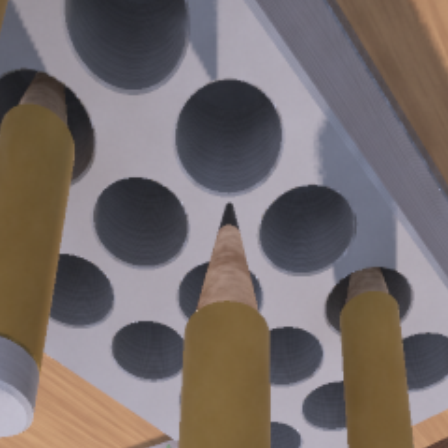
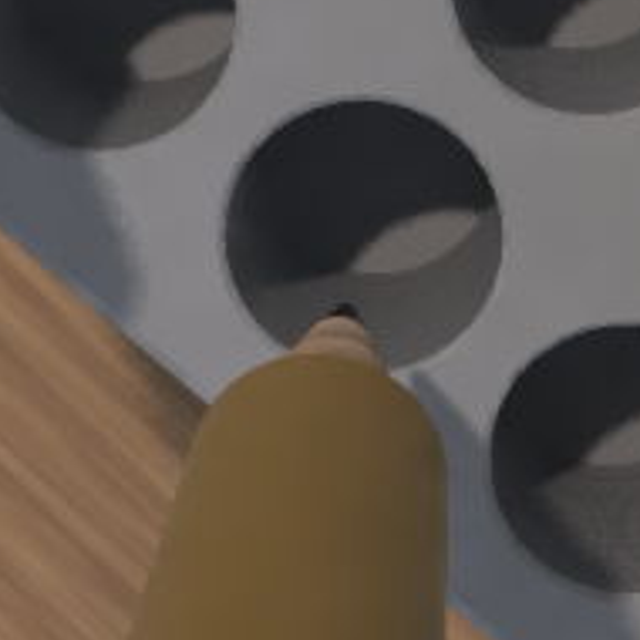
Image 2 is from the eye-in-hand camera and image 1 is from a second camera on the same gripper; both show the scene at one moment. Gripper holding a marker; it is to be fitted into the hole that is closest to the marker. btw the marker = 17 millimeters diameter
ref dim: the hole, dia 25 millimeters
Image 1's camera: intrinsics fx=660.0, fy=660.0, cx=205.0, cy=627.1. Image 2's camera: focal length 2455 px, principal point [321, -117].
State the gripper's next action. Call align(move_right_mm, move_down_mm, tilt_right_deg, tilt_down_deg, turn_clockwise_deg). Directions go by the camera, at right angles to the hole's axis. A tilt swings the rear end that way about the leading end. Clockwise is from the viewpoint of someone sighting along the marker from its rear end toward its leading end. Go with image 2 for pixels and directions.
align(0.6, -0.3, 0, 0, 0)
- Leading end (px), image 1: [229, 206]
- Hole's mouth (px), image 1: [228, 142]
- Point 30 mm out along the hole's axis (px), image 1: [226, 231]
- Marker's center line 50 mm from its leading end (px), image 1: [225, 383]
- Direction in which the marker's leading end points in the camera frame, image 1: [0.03, -0.92, 0.38]
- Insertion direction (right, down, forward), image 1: [0.03, -0.92, 0.38]
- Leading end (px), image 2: [345, 313]
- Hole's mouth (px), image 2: [363, 239]
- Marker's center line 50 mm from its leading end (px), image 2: [305, 550]
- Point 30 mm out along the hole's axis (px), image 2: [348, 338]
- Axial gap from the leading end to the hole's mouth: 22 mm
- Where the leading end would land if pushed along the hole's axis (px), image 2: [356, 242]
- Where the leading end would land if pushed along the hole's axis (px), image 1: [230, 141]

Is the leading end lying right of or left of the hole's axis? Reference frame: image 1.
Right

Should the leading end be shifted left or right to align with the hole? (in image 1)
Left
